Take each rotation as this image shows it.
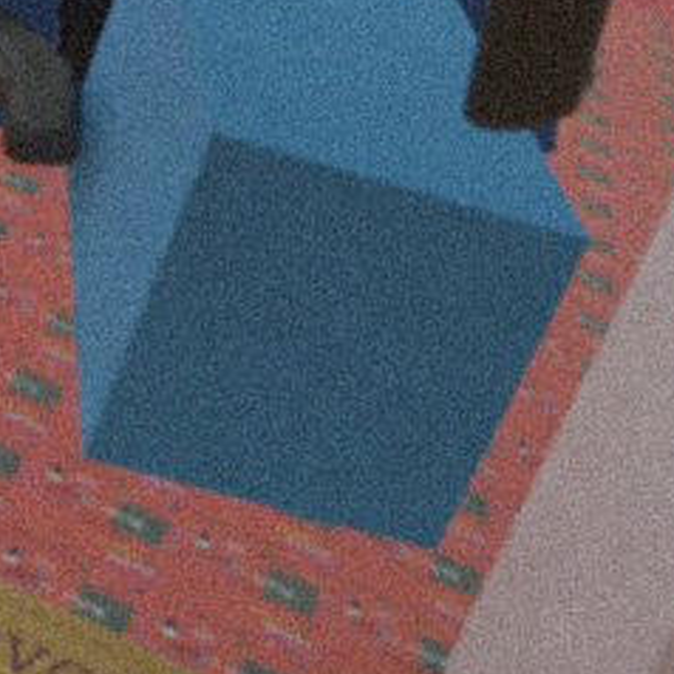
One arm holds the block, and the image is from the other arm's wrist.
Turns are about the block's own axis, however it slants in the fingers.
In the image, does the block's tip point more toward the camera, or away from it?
toward
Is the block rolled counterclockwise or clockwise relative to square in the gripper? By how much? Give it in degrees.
clockwise, 16.2°
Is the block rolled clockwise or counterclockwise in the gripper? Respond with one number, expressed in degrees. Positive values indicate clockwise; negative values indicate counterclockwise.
16.2
